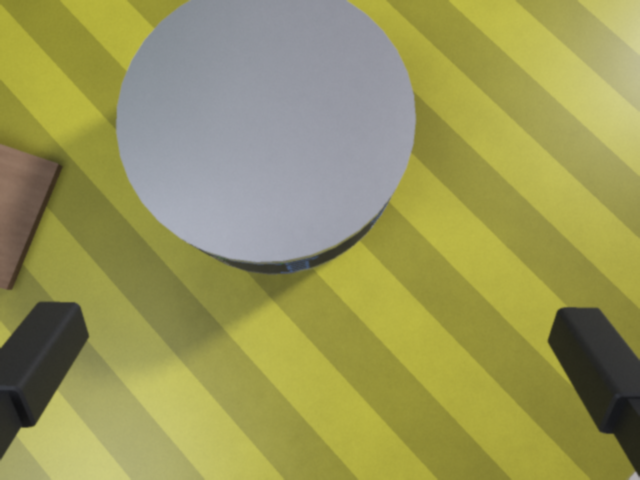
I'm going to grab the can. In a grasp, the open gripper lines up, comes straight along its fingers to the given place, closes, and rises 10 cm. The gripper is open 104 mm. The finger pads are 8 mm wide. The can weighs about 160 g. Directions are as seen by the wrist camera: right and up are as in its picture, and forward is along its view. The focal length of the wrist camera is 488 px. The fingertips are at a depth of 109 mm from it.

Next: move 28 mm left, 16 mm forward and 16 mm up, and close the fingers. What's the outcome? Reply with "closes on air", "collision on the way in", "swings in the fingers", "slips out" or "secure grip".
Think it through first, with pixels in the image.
Open fingertips: (7, 248) and (413, 253)
Their height above the table: 42 mm
Way in: clear.
Between the pads: nothing. They close 6 mm short of it.
Answer: closes on air
